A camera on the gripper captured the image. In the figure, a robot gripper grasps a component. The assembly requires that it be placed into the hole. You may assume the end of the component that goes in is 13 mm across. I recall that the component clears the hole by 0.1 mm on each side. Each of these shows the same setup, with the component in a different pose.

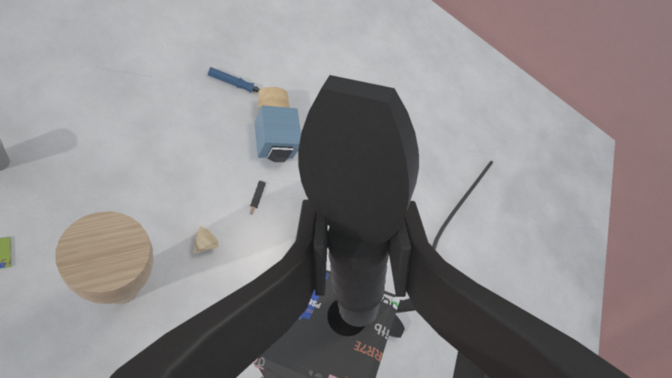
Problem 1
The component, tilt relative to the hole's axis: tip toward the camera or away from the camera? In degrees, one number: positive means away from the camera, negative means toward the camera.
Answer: 1
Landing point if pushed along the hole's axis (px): (358, 310)

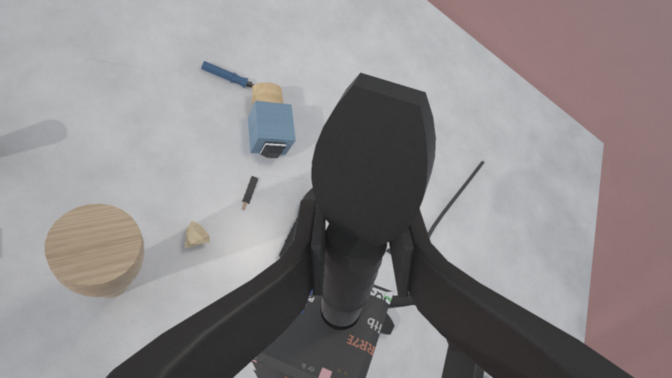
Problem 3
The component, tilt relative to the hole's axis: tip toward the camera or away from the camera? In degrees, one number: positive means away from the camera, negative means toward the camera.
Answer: 0
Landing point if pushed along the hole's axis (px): (340, 310)

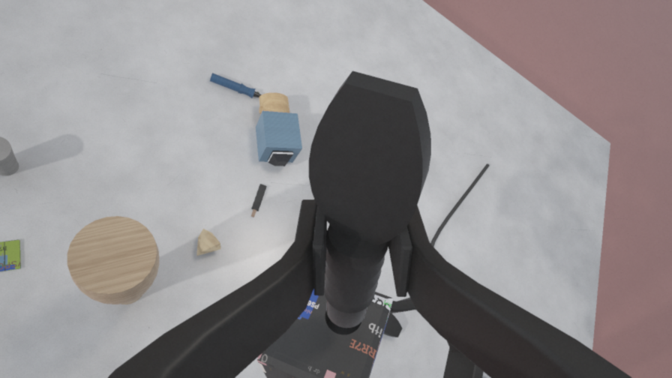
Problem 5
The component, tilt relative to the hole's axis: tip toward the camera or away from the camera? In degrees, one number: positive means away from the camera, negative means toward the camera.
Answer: 0
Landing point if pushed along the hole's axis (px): (345, 323)

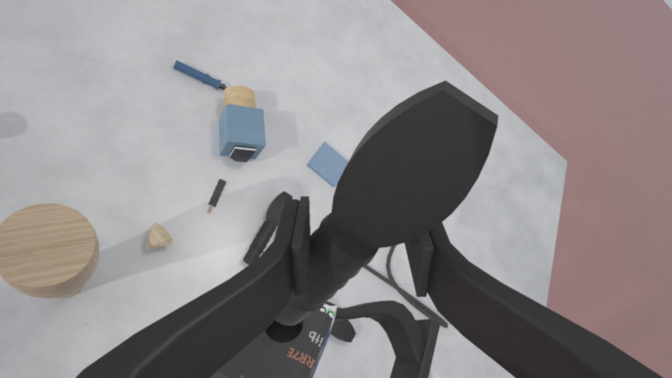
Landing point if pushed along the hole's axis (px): (287, 319)

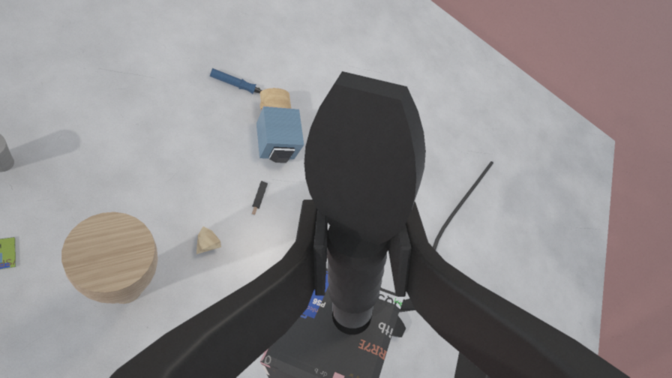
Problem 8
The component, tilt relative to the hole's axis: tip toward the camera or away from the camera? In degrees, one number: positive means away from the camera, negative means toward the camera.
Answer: 0
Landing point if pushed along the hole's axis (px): (351, 314)

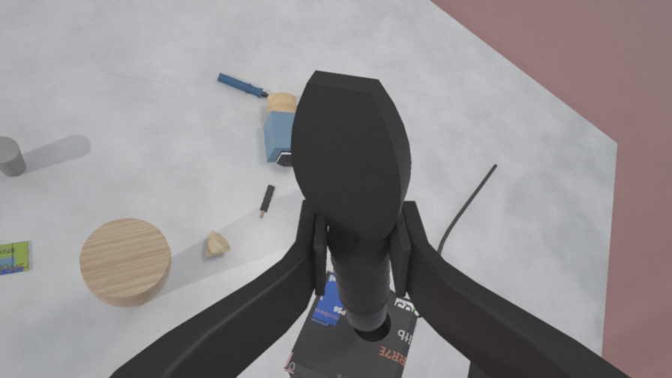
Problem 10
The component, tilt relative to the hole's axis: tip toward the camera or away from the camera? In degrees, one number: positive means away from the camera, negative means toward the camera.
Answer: 0
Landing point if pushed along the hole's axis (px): (364, 324)

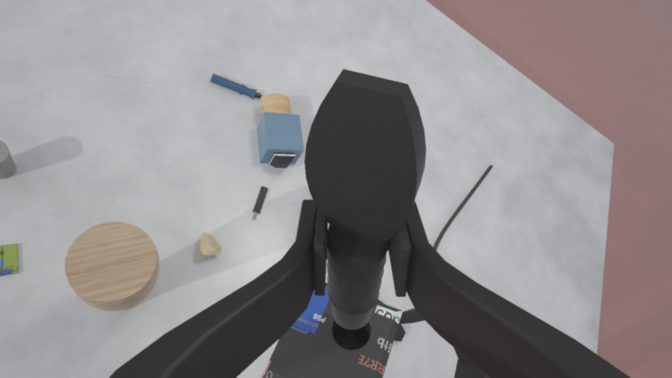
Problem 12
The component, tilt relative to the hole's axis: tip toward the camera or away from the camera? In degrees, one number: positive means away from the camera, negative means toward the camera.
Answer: -1
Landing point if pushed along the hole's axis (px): (350, 322)

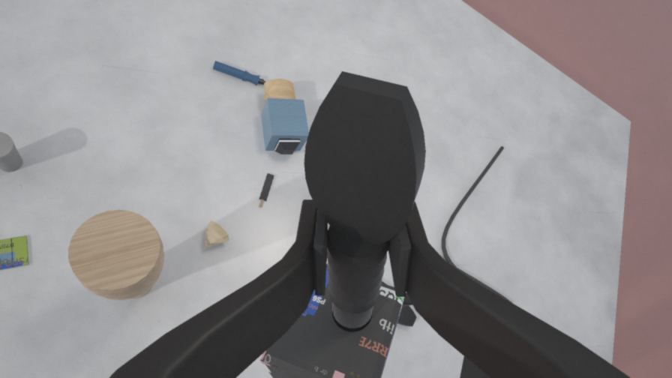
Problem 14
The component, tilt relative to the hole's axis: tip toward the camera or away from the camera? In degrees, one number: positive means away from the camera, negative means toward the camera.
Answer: -2
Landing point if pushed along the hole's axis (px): (352, 311)
